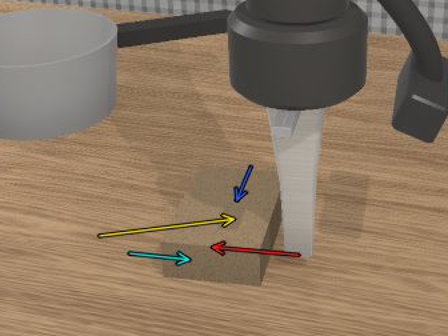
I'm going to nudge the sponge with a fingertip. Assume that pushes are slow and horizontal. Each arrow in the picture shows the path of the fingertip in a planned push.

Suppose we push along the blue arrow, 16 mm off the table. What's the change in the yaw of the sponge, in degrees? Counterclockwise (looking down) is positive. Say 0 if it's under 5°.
0

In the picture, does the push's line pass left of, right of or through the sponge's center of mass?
Through it

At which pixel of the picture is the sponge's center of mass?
(228, 221)

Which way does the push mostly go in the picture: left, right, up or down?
down

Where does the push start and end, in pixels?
From (251, 166) to (236, 200)
